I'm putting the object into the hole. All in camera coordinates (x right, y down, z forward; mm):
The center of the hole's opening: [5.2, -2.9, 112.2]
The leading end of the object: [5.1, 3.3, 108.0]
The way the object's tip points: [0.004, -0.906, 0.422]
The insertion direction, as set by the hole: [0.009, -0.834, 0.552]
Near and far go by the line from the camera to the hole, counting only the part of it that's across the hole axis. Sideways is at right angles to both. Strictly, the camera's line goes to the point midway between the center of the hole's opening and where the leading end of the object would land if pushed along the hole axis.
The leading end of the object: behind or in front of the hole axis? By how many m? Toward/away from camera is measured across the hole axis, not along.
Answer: 0.000 m

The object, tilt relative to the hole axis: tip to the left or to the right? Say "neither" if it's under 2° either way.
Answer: neither

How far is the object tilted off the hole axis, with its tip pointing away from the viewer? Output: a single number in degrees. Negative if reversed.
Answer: -9
